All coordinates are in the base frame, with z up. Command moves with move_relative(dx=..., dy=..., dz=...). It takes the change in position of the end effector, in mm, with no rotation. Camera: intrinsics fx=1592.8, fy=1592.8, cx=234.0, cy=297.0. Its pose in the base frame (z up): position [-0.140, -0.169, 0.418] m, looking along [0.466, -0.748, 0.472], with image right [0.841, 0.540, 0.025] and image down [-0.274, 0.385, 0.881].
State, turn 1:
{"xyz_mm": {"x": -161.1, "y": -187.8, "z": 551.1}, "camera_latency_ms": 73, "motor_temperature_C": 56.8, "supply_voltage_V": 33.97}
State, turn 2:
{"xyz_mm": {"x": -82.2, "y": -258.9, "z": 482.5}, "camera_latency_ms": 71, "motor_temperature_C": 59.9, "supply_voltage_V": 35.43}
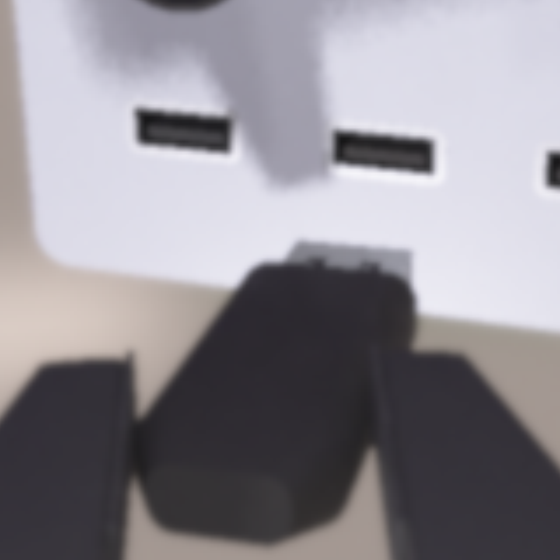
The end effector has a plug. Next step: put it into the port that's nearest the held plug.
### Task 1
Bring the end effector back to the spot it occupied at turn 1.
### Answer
move_relative(dx=-78.9, dy=71.1, dz=68.6)
